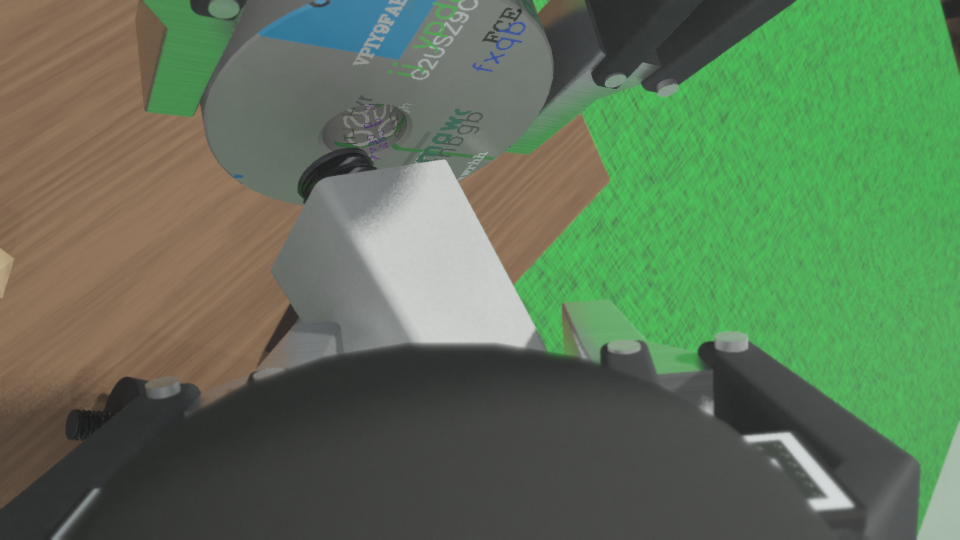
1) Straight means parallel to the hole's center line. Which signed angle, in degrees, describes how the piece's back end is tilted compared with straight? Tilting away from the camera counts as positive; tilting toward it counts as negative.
+3°

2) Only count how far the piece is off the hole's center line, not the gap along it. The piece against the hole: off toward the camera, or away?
toward the camera

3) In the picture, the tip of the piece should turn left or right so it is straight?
right

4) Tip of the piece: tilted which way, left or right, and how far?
15° to the left

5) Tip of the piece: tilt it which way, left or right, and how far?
15° to the right

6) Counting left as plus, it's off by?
8 mm

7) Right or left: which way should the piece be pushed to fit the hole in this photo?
It should be pushed to the right.

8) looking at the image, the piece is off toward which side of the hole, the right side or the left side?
the left side
